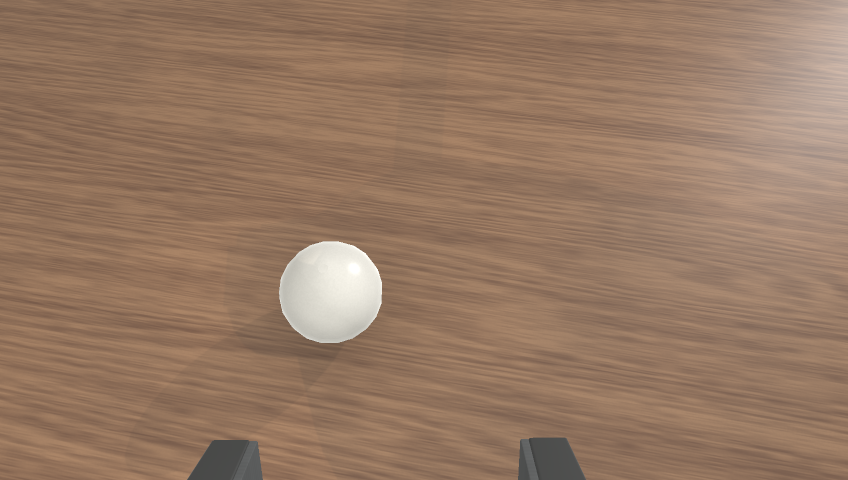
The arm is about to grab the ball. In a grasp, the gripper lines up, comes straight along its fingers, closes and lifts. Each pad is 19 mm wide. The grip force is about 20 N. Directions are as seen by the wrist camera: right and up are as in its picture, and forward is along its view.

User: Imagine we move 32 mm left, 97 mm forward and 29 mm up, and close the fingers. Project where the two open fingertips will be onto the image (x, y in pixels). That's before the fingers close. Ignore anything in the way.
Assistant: (253, 308) and (404, 307)

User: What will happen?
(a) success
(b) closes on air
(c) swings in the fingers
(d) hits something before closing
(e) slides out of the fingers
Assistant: e
